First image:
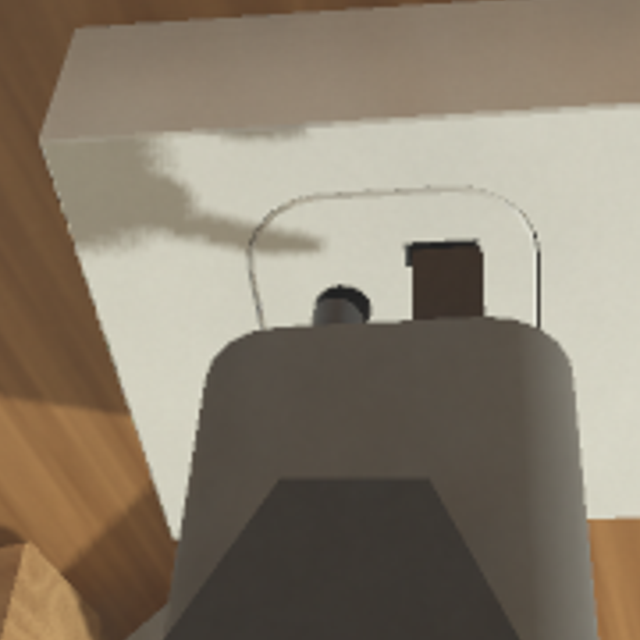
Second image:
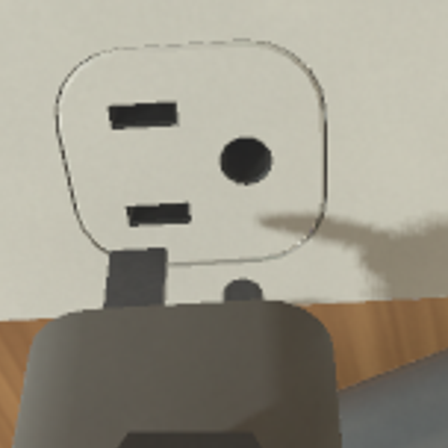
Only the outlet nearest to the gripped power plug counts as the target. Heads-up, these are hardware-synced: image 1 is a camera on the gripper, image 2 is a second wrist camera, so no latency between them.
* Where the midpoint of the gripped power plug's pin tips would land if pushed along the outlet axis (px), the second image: (195, 231)
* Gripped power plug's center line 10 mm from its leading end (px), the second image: (189, 354)
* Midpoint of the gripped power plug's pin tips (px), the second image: (191, 296)
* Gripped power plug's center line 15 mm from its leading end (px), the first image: (394, 420)
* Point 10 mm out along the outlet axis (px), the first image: (396, 368)
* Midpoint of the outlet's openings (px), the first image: (397, 305)
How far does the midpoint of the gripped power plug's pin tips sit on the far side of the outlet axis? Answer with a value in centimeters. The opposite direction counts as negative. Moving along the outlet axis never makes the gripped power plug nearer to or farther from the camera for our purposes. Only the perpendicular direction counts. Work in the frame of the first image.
-0.90
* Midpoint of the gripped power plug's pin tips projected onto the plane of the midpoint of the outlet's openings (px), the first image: (399, 233)
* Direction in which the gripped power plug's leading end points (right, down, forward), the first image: [0.01, -0.79, 0.61]
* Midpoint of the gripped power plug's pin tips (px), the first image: (398, 311)
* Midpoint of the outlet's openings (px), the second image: (195, 164)
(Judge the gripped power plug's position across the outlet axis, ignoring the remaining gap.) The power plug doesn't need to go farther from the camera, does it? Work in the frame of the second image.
No, it doesn't.
